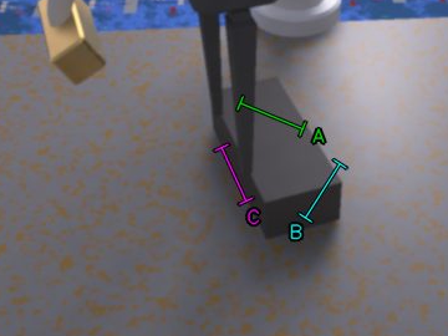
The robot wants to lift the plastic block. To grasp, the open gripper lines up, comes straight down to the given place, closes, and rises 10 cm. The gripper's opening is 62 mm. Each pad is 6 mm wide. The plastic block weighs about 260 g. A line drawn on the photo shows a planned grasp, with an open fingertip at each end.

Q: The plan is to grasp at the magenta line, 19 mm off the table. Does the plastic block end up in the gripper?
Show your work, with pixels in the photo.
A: Open fingertips: (221, 147) and (246, 201)
Way in: clear.
Between the pads: nothing. They close 3 mm to the side of it.
Answer: No
